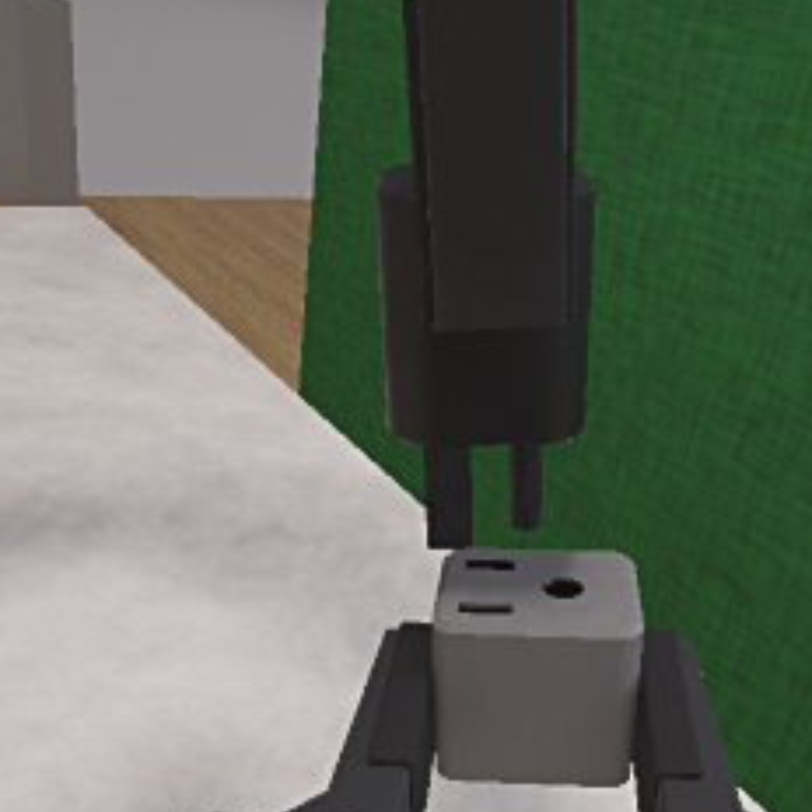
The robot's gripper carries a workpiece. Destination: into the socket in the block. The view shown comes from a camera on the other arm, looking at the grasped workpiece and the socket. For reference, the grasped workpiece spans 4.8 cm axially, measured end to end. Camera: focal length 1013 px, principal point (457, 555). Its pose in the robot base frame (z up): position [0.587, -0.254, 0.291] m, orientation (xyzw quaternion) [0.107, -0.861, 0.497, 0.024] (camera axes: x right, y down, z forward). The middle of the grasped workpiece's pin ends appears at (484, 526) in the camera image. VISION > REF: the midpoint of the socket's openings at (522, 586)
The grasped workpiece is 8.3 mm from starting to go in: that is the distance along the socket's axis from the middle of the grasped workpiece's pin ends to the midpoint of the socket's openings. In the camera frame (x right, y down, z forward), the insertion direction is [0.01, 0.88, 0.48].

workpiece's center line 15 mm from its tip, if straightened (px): (484, 429)
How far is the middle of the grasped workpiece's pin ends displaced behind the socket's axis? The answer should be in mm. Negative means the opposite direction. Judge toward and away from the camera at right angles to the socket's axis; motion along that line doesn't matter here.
3.2
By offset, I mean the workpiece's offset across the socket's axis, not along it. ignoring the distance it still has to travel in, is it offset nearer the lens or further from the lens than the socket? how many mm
further from the lens, 3.2 mm
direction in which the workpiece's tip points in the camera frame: [0.01, 0.88, 0.48]
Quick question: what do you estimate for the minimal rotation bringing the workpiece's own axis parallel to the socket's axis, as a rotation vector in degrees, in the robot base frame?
[0, 0, 0]
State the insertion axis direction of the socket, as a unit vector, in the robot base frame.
[-0.17, 0.01, -0.99]
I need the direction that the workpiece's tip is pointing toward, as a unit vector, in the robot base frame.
[-0.17, 0.01, -0.99]
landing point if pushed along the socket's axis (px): (484, 575)
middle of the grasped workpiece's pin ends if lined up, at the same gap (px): (523, 536)
